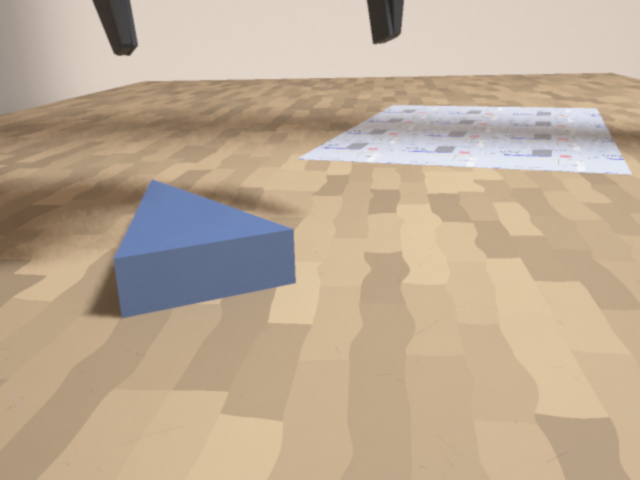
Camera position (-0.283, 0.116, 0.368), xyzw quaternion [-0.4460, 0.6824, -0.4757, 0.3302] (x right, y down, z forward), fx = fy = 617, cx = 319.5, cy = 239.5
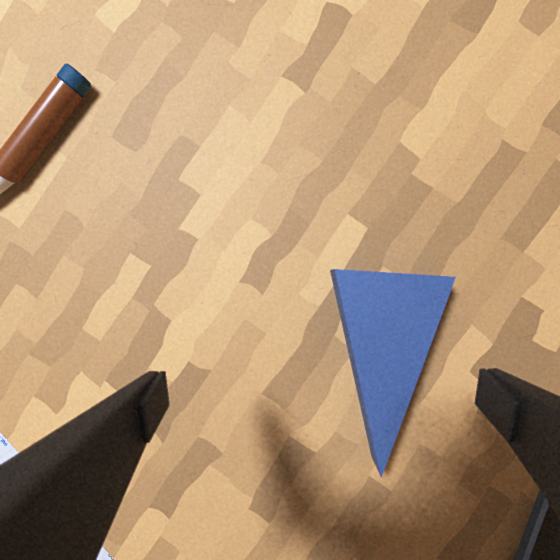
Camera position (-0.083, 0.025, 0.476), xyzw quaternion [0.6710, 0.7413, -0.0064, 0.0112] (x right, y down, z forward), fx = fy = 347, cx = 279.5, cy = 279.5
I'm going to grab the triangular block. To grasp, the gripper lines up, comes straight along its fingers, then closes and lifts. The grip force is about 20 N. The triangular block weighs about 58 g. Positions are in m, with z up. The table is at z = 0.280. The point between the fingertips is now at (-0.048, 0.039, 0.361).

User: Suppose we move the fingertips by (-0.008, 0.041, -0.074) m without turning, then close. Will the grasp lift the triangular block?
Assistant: Yes

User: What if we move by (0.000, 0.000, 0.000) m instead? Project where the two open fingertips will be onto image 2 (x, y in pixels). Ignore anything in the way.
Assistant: (168, 387) and (476, 385)

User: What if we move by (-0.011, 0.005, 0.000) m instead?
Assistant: (185, 356) and (494, 353)
